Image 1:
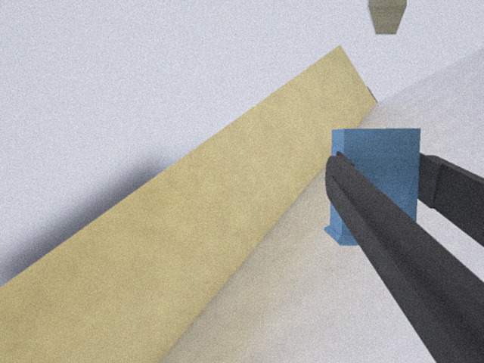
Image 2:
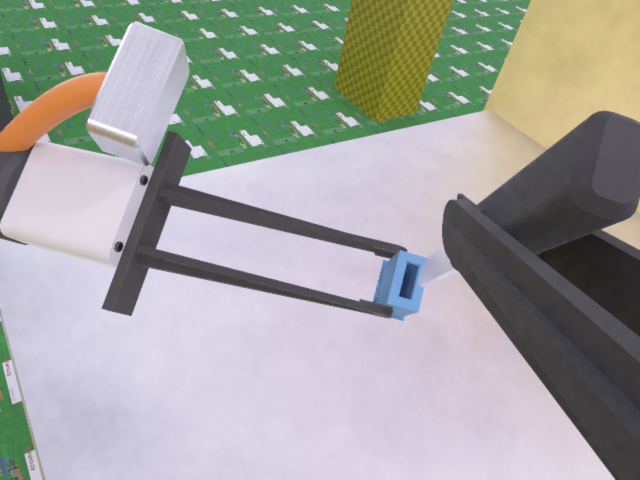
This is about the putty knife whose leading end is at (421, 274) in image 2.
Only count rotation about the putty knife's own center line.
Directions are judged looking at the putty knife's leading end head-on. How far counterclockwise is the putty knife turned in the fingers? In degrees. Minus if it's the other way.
20
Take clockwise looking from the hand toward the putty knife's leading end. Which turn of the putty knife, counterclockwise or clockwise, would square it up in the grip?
counterclockwise
